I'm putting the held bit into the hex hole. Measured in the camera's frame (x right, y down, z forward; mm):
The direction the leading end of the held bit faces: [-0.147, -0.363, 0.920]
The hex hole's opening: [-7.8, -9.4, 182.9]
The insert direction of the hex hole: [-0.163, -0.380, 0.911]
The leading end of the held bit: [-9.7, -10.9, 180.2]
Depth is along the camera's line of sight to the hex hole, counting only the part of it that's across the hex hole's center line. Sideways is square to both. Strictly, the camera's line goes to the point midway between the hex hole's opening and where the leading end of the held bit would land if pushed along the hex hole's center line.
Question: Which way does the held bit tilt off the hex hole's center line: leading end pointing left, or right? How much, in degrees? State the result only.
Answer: right, 1°
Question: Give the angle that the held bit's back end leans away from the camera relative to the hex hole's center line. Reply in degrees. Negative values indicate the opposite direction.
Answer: -1
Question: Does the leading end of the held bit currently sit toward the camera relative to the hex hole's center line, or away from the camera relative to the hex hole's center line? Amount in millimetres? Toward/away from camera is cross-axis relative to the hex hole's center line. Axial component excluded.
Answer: toward, 3.0 mm
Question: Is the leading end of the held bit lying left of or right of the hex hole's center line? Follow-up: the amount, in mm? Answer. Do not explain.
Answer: left, 1.4 mm
